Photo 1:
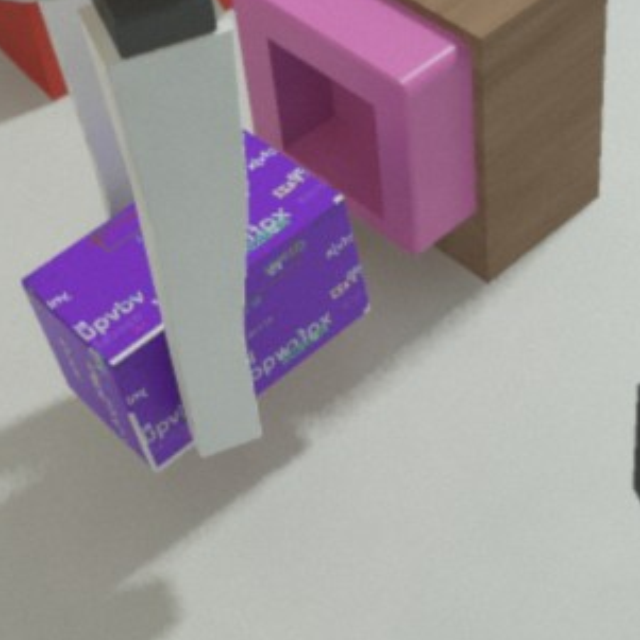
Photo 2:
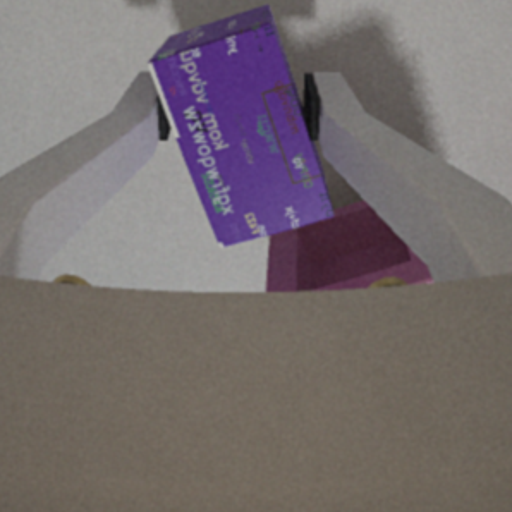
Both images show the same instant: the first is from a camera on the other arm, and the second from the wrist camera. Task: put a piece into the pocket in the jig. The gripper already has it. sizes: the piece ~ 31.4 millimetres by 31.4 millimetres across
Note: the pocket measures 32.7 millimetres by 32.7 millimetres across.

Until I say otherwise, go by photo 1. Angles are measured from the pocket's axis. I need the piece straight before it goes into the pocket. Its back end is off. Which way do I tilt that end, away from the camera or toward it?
Toward the camera.
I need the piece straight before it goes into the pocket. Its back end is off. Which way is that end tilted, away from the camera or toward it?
Away from the camera.
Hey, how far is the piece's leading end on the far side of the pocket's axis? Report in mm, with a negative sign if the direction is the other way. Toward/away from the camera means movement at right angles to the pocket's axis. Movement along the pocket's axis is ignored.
-9.6
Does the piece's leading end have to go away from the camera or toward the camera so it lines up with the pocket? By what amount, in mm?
Away, 9.6 mm
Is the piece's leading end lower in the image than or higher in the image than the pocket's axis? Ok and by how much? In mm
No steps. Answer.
Lower, 12.8 mm
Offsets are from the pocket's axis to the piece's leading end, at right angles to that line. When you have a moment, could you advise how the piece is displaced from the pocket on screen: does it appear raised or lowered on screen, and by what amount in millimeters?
Lowered, 12.8 mm
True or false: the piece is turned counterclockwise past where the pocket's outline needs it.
True
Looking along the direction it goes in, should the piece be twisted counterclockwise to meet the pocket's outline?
No.
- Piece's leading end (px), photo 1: [308, 217]
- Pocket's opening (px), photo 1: [325, 129]
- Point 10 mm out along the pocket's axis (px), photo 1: [290, 153]
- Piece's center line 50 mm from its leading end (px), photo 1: [107, 363]
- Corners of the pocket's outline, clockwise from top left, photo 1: [266, 36], [374, 105], [384, 221], [283, 150]
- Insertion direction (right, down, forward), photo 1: [0.74, -0.51, 0.43]
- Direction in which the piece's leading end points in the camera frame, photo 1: [0.76, -0.54, 0.37]
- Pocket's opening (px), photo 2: [348, 244]
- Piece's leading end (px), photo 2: [275, 207]
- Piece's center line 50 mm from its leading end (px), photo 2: [218, 46]
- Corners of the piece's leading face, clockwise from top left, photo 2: [229, 197], [321, 170], [332, 216], [223, 247]
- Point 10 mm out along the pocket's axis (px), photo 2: [339, 218]
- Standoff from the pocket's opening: 19.4 mm
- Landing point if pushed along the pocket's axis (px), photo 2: [297, 256]
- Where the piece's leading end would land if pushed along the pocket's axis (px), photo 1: [378, 167]
